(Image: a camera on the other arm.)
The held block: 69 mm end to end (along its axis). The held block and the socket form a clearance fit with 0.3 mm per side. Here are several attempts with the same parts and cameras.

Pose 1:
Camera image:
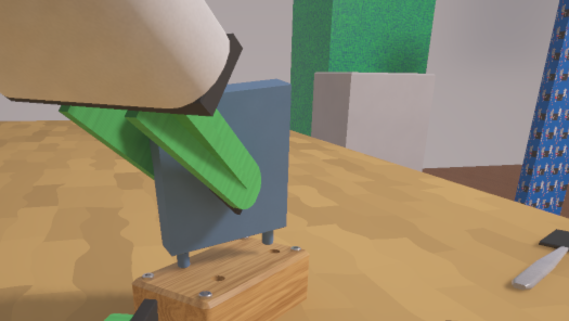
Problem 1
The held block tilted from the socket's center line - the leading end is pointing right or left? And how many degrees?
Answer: right, 1 degree

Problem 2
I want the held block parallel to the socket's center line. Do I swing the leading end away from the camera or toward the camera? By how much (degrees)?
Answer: toward, 10 degrees

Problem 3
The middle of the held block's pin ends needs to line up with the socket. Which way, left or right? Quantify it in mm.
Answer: right, 9 mm
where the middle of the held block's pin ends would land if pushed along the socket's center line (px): (227, 260)
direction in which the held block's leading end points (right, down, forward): [-0.01, 0.83, 0.56]

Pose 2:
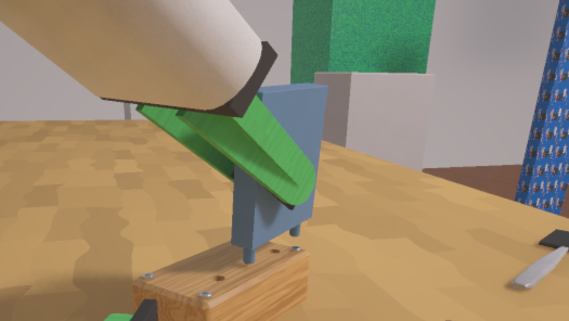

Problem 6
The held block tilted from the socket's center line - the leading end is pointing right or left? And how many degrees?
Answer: left, 3 degrees

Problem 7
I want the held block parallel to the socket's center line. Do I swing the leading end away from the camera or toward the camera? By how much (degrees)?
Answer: toward, 4 degrees

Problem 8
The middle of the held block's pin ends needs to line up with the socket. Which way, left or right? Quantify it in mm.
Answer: left, 11 mm
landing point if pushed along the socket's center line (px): (273, 252)
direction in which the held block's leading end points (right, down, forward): [-0.07, 0.88, 0.47]
